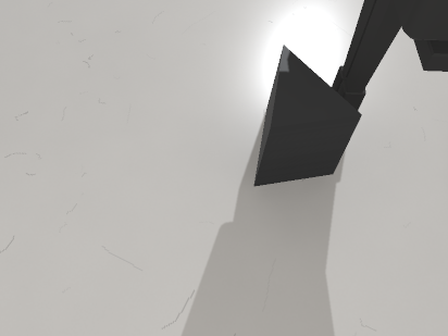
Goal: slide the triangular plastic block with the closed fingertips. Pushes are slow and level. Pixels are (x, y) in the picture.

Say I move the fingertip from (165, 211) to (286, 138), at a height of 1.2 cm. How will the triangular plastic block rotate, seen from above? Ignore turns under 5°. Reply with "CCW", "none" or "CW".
CCW
